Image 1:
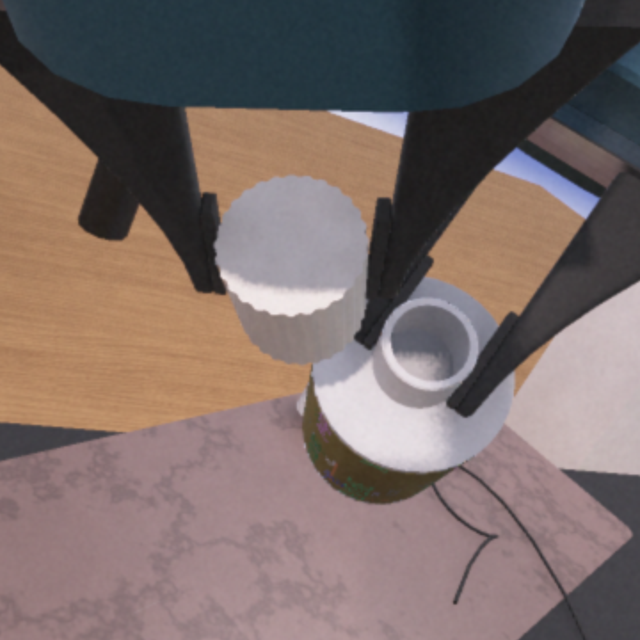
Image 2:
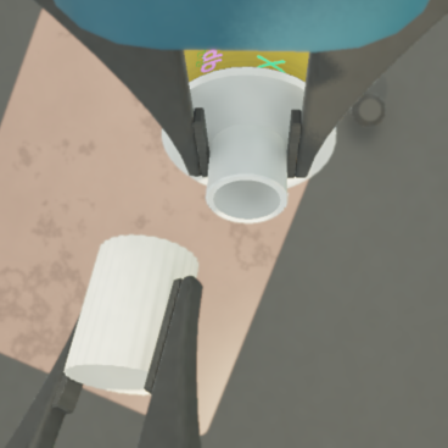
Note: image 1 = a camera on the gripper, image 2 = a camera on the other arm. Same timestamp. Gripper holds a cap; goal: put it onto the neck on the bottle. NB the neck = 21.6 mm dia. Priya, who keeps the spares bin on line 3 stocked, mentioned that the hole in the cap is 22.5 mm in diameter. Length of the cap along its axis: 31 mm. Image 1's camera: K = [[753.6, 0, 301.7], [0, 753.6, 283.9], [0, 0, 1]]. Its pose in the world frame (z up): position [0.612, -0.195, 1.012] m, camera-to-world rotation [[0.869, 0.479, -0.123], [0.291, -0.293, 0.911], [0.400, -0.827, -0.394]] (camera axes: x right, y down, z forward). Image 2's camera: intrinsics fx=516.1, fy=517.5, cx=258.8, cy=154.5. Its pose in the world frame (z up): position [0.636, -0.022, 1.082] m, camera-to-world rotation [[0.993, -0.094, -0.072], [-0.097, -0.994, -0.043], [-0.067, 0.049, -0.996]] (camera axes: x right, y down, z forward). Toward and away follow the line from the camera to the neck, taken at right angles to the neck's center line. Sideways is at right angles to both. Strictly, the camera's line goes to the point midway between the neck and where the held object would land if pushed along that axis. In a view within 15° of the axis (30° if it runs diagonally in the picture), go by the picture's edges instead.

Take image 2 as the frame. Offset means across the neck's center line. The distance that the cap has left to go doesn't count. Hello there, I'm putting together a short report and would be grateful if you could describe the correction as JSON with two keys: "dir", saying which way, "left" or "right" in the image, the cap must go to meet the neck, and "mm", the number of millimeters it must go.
{"dir": "right", "mm": 24.0}
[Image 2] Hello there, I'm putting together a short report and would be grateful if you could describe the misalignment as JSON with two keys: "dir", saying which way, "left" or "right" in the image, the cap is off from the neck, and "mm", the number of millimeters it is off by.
{"dir": "left", "mm": 24.0}
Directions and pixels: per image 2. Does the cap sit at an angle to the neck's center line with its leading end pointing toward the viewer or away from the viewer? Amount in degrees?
4.3° toward
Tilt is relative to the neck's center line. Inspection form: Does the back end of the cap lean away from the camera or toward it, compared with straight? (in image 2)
The back end leans 4.3° away from the camera.
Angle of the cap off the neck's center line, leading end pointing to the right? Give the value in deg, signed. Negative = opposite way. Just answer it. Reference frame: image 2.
3.3
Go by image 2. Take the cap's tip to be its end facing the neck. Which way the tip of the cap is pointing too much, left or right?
It points too much to the right.
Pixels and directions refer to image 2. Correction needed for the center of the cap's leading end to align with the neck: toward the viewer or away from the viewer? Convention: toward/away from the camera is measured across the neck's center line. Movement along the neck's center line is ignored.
toward
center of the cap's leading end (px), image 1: [301, 303]
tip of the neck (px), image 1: [430, 342]
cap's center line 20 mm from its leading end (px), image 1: [295, 267]
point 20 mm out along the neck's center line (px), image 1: [450, 311]
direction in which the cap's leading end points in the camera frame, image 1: [0.06, 0.36, 0.93]
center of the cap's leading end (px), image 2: [149, 258]
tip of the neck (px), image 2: [246, 200]
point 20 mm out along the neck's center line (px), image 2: [244, 269]
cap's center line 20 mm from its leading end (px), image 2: [132, 333]
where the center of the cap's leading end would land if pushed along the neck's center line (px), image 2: [155, 226]
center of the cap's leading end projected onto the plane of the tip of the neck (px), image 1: [300, 320]
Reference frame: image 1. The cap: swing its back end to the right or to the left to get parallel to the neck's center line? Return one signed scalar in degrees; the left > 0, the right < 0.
-4.8
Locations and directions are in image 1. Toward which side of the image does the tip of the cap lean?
Right
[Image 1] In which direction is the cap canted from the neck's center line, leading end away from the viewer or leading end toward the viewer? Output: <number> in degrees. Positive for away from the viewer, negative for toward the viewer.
2.6
